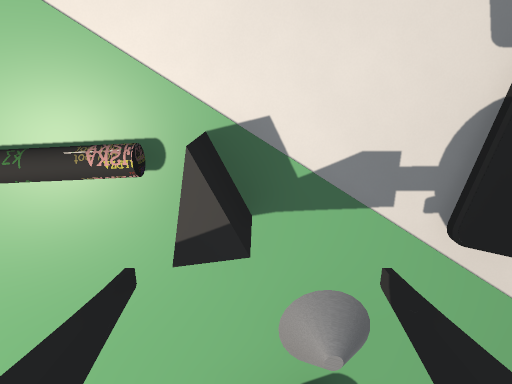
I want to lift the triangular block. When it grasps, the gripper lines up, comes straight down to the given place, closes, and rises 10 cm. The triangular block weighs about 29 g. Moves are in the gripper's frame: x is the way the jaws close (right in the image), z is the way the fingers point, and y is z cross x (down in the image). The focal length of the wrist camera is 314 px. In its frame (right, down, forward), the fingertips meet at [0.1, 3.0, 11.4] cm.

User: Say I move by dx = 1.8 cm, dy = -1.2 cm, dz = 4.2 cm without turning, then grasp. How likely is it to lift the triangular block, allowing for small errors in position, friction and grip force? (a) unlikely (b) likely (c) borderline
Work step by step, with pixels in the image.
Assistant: Open fingertips: [203, 205] and [389, 205]
Their height above the table: 1.2 cm
Way in: a finger hits the triangular block at [185, 241].
Answer: a

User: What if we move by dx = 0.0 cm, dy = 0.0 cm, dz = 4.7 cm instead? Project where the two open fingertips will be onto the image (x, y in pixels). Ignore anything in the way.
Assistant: [170, 223] and [346, 223]

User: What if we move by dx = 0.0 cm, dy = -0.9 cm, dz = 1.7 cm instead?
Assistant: [148, 232] and [367, 232]

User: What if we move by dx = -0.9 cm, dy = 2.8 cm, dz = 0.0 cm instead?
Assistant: [120, 337] and [348, 338]

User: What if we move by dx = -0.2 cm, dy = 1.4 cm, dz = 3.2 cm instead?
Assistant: [160, 263] and [348, 264]
